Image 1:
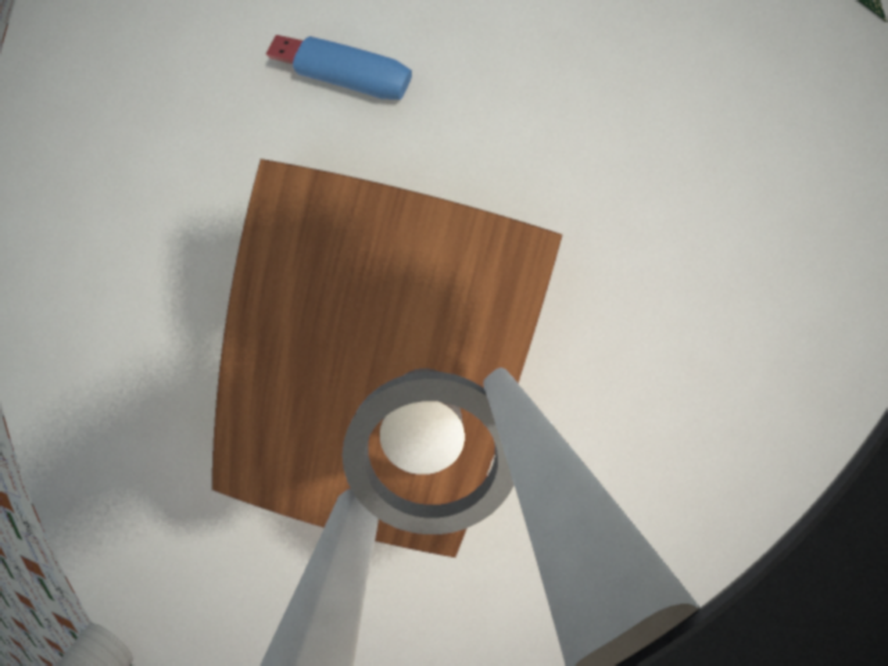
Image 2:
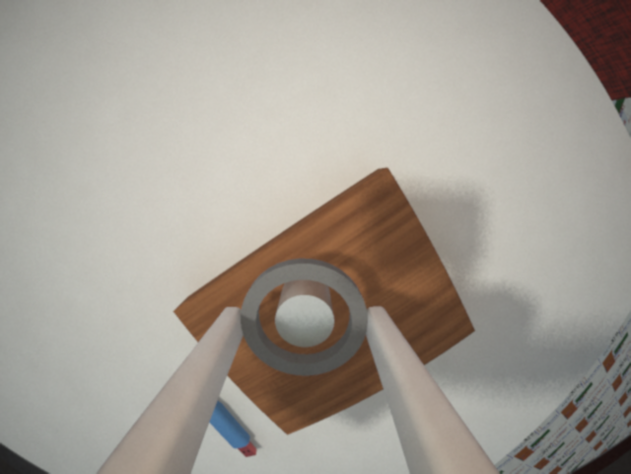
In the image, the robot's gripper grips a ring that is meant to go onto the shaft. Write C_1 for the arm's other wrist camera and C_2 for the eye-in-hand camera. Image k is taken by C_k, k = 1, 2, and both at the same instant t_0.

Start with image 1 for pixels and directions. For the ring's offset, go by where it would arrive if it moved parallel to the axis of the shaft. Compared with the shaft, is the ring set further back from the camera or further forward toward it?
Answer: Further back
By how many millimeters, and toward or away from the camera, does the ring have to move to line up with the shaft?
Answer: 2 mm toward the camera.
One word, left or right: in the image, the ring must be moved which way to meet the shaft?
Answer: left
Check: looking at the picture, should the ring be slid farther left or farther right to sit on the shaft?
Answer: Farther left
